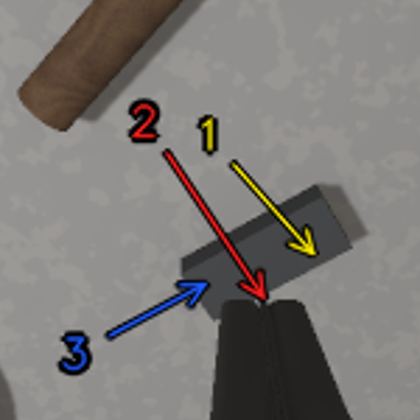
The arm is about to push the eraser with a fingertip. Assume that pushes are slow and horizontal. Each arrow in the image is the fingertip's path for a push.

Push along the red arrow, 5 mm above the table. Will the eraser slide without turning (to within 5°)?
No.
